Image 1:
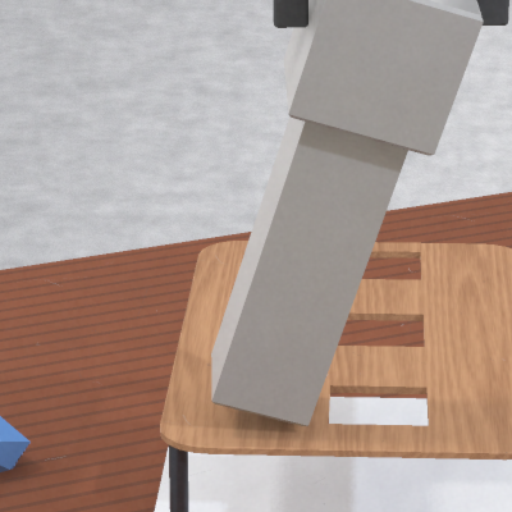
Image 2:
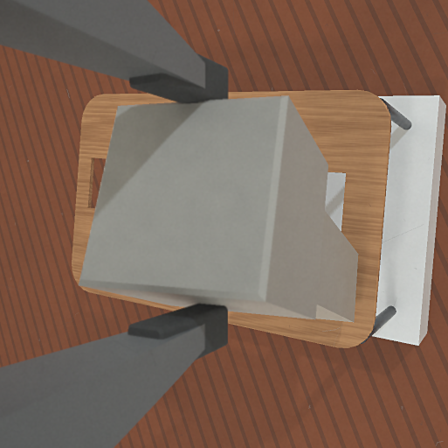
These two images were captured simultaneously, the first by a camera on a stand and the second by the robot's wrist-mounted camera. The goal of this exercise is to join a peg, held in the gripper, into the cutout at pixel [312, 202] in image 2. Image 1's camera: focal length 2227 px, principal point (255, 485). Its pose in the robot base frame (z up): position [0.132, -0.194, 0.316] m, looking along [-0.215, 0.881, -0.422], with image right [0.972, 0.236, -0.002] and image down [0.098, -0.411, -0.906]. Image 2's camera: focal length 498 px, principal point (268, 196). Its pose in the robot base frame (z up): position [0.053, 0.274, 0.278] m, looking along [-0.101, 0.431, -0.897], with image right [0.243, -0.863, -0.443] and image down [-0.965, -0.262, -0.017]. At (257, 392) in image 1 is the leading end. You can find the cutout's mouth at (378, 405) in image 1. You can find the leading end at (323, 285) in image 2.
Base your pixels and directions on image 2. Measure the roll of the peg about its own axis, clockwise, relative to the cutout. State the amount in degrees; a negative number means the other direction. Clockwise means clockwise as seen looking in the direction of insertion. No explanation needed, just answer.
-5.0
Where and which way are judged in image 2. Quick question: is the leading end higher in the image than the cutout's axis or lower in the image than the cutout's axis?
Lower
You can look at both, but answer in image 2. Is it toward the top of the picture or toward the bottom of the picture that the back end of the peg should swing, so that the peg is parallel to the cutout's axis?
Down
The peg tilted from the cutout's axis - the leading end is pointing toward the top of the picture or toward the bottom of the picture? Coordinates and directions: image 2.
Down
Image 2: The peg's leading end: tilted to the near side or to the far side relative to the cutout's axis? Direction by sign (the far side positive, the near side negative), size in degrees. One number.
10.3
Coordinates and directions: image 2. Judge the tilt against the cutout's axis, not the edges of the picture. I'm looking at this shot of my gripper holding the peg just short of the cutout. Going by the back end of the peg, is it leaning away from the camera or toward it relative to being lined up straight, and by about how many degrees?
Toward the camera, 10.3°
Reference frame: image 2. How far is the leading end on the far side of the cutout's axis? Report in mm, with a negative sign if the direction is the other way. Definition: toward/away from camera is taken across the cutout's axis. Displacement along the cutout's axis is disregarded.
0
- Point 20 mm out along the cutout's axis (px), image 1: (380, 335)
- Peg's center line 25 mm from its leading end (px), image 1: (286, 311)
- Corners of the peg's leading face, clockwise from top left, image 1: (214, 360), (299, 382), (302, 426), (214, 404)
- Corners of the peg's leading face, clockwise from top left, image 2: (297, 254), (355, 257), (351, 319), (292, 313)
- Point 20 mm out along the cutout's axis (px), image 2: (293, 202)
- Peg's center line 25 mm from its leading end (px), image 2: (308, 275)
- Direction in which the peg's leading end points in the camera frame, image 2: [0.32, 0.31, 0.90]
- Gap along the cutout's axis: 7 mm
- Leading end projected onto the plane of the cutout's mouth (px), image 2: (329, 282)
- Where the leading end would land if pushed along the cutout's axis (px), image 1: (257, 417)
